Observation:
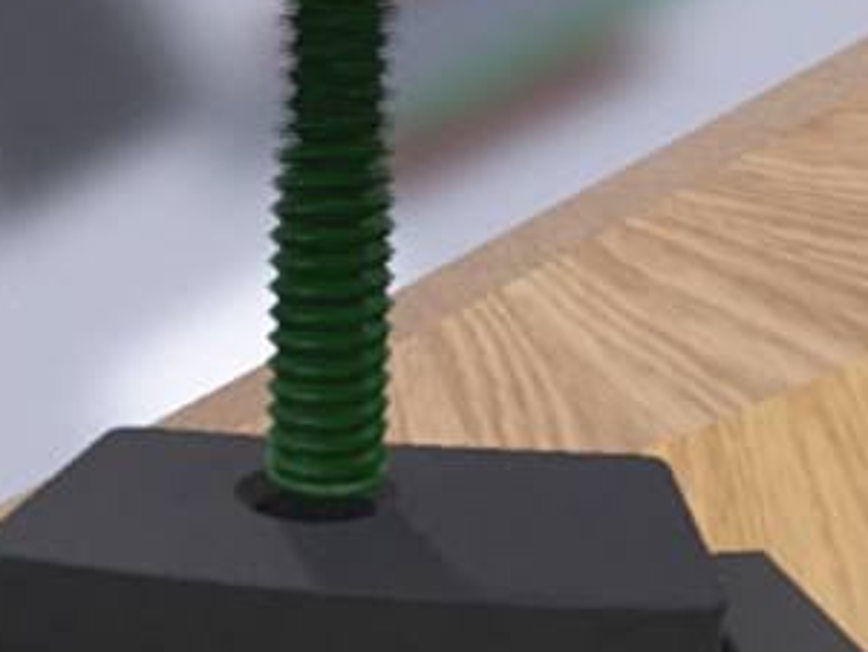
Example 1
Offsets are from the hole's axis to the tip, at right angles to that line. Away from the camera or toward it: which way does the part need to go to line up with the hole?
away
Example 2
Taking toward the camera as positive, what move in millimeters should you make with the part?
-1.5 mm
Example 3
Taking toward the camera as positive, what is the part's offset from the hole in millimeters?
1.5 mm
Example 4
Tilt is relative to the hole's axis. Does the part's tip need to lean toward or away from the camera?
It needs to lean toward the camera.
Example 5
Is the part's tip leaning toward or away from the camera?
It's leaning away from the camera.
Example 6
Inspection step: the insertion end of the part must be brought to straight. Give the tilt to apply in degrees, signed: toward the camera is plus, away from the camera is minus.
2°
